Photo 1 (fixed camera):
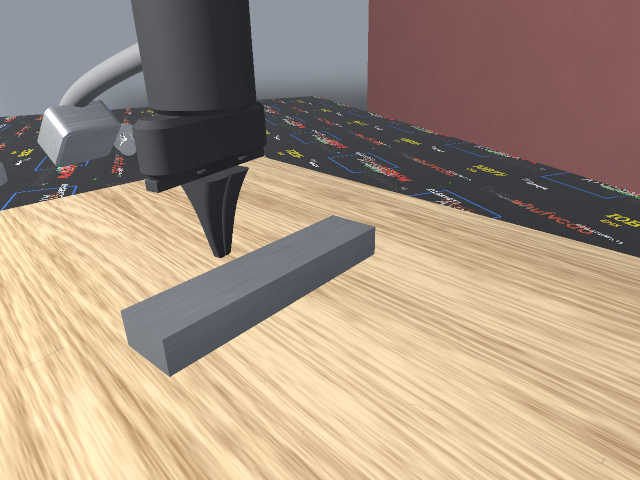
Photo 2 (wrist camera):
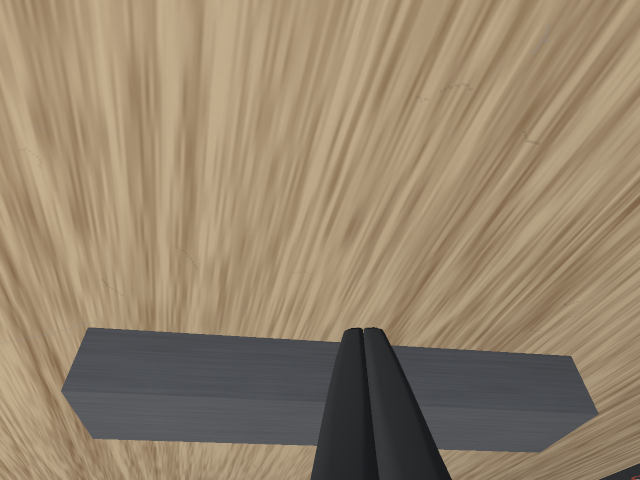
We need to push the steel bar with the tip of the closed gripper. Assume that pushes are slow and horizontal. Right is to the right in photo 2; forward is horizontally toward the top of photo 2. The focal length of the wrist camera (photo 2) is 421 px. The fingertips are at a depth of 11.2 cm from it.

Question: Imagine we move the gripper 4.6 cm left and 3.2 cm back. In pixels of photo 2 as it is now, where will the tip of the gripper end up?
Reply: [210, 388]

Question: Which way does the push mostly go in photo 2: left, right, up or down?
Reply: left

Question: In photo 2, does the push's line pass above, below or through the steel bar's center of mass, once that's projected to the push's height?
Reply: Above it

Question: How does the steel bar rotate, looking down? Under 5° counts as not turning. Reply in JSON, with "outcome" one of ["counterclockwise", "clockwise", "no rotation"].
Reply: {"outcome": "counterclockwise"}
